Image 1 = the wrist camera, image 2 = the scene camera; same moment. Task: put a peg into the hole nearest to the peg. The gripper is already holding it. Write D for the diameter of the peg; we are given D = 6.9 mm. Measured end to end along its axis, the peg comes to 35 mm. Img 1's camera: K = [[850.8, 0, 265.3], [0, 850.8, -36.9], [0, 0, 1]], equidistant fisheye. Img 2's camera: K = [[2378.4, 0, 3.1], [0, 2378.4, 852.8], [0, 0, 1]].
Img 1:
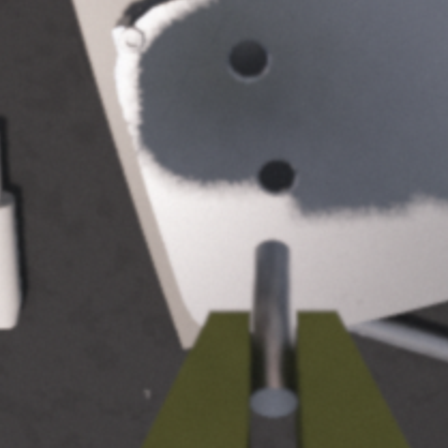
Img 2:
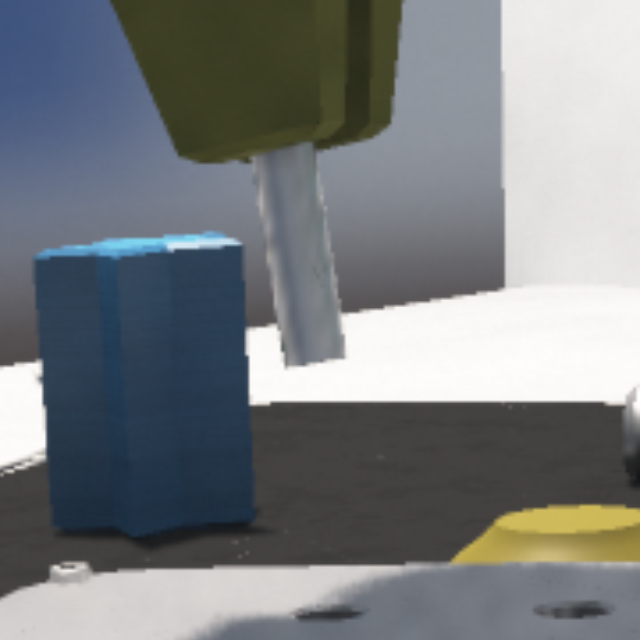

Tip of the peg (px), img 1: (272, 253)
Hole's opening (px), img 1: (277, 178)
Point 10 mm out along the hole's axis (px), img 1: (281, 201)
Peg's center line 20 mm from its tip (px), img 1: (272, 333)
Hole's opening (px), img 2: (329, 612)
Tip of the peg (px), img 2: (316, 363)
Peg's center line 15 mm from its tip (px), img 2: (294, 223)
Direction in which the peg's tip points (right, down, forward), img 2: [0.18, 0.97, 0.17]
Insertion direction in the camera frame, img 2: [0.08, 0.95, 0.30]
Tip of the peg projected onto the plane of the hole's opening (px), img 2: (325, 606)
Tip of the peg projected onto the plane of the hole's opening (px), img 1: (263, 186)

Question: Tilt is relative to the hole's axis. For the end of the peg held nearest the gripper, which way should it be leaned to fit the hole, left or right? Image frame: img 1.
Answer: right

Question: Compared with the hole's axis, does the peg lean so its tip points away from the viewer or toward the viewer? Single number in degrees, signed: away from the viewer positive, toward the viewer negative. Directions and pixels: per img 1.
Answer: -8

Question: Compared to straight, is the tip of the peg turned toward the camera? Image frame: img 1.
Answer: Yes

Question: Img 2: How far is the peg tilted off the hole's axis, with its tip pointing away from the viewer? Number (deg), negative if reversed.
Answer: -7

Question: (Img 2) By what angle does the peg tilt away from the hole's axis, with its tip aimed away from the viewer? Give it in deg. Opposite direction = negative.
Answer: -7
